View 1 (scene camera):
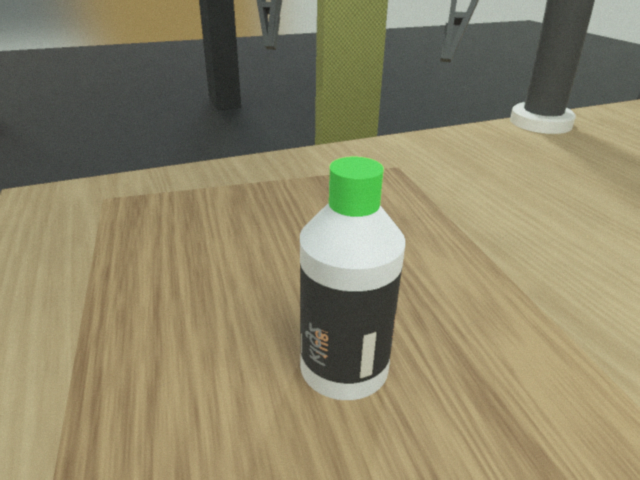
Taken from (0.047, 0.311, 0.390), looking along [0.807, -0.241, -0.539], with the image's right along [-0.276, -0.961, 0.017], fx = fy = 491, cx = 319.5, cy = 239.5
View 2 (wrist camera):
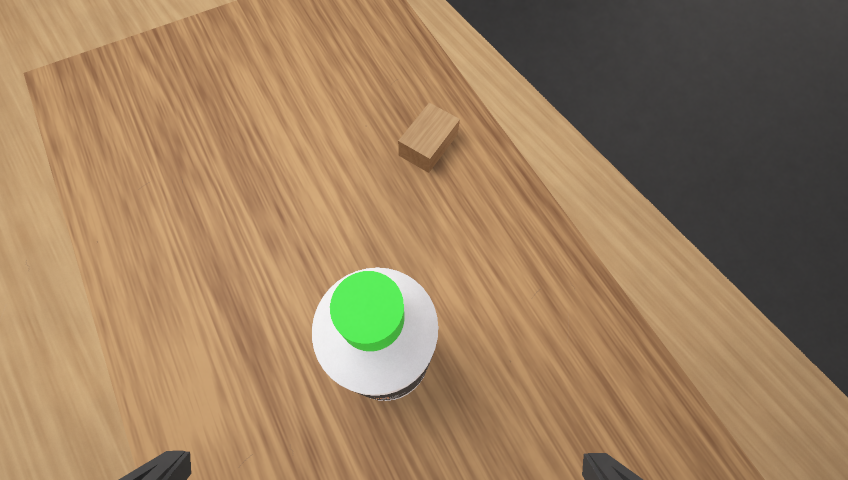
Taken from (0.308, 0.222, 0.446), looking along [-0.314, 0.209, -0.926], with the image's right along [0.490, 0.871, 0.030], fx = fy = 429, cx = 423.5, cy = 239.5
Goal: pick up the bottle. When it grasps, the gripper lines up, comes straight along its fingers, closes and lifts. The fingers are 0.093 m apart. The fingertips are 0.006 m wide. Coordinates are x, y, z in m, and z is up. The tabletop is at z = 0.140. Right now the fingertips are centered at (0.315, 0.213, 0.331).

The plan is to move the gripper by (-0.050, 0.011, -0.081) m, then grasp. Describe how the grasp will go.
It's held firmly, and lifts cleanly.
